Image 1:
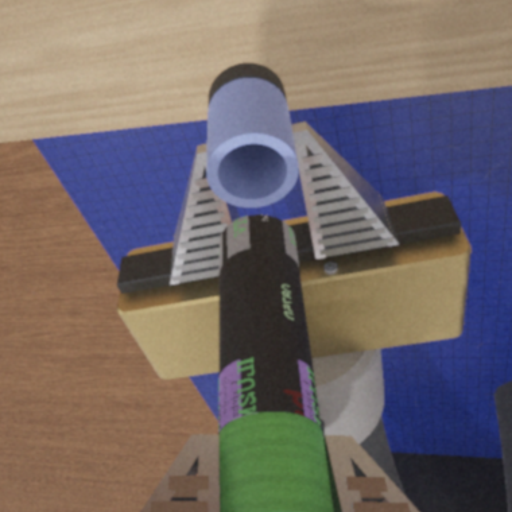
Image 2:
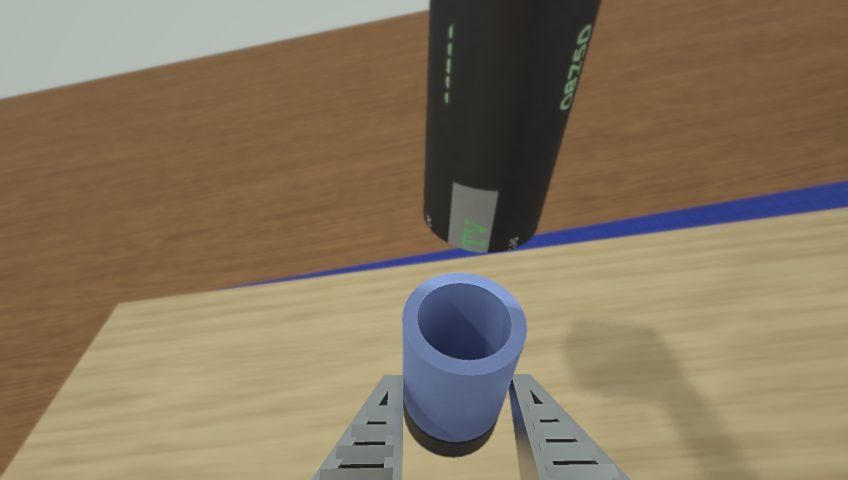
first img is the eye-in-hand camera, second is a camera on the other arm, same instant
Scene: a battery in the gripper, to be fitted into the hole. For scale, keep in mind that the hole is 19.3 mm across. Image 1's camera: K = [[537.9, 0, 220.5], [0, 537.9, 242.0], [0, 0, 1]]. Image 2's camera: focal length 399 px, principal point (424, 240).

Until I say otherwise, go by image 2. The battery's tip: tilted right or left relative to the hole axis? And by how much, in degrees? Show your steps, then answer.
Tip at (480, 214)
20 mm back along its center line: (498, 91)
If it were straight, that would be at (499, 91)
The difference has a component of 1.0 px left
At about 7.97 px/mm, that's 1.0 / 7.97 = 0.1 mm
Its rear end leans asin(0.1 / 20) = 0° that way
So: 0 deg

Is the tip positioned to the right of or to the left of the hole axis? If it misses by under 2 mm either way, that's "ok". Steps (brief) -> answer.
Tip at (480, 214), hole at (464, 318)
Gap along the axis ≈ 27.2 mm
Pushed straight in, it lands at (463, 318)
Its miss has a component of 0.8 px left
Scale that way ≈ 4.9 px/mm
Offset = 0.8 / 4.9 = 0.2 mm
So: ok
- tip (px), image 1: (257, 241)
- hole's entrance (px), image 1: (252, 172)
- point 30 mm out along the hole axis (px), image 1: (258, 249)
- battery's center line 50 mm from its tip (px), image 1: (270, 441)
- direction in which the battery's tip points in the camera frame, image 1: [0.00, -0.70, 0.71]
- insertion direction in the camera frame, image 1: [-0.01, -0.70, 0.71]
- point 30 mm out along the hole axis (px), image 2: (483, 200)
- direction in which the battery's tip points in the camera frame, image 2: [-0.03, 0.74, 0.67]
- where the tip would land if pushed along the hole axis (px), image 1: (251, 173)
